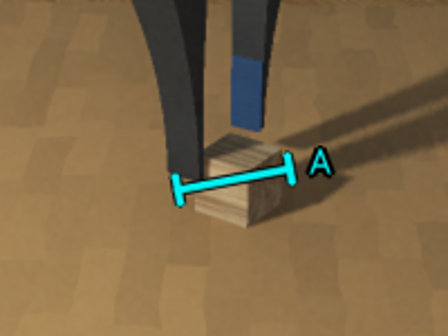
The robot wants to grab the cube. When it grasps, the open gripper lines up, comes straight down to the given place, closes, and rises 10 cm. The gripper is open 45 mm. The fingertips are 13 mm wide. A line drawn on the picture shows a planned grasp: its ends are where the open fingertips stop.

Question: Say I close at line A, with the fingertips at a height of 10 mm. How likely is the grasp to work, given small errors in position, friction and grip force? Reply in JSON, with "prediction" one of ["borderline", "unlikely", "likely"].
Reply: {"prediction": "likely"}
